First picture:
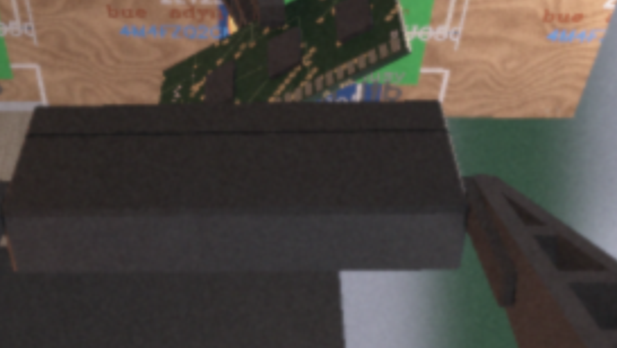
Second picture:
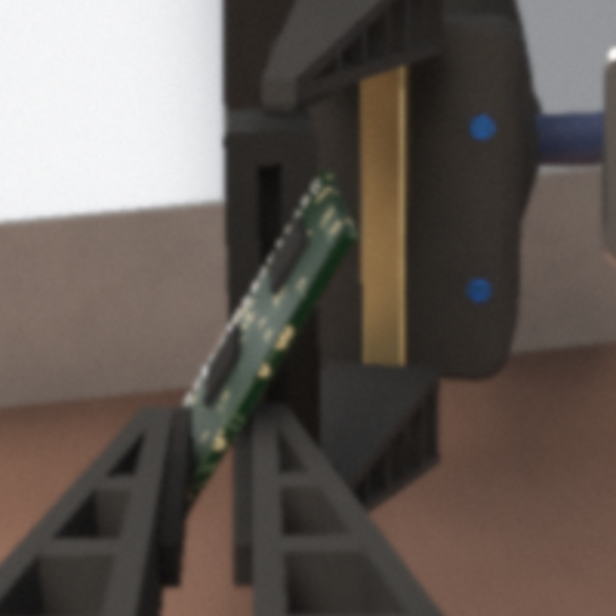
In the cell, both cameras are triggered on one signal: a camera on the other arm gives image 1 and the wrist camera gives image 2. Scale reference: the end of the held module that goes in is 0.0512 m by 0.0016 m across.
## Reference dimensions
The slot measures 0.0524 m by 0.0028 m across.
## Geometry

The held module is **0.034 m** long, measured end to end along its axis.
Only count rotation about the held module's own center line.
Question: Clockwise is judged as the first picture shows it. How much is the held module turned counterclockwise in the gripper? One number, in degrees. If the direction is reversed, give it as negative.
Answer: 31
